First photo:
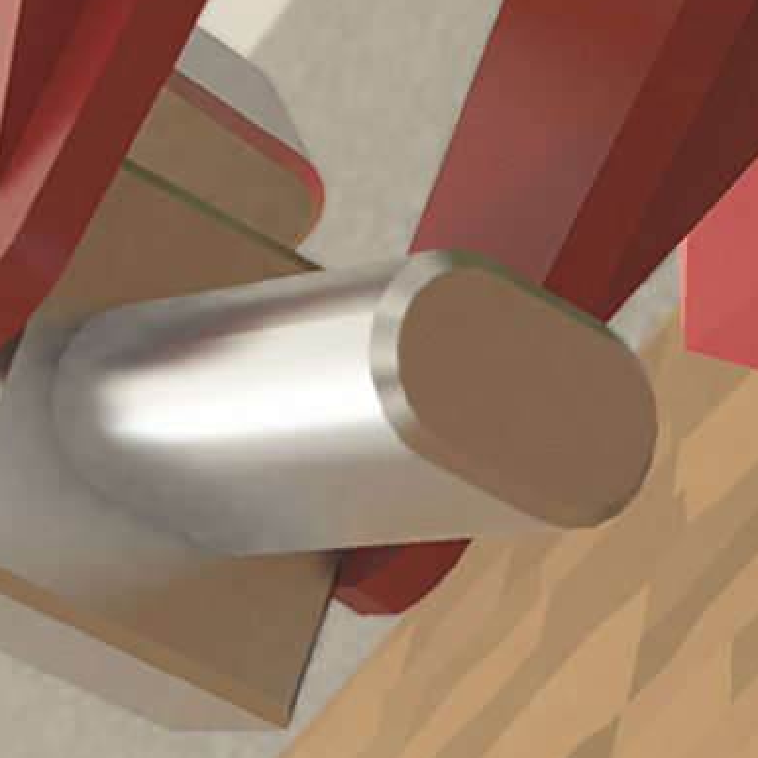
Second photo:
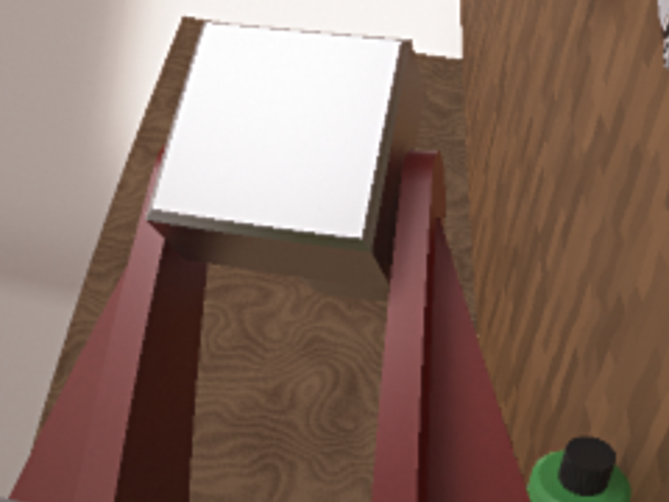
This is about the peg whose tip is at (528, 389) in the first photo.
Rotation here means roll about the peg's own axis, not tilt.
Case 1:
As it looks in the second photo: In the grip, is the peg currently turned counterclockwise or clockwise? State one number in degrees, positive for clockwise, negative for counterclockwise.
5

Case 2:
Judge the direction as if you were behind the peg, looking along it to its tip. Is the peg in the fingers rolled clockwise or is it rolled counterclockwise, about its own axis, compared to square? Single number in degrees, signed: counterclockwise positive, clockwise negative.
-5

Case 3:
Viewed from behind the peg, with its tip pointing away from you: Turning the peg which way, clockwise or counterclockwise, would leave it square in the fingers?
Counterclockwise

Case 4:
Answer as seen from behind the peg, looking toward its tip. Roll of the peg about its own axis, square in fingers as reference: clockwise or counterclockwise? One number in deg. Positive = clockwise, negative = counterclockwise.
5
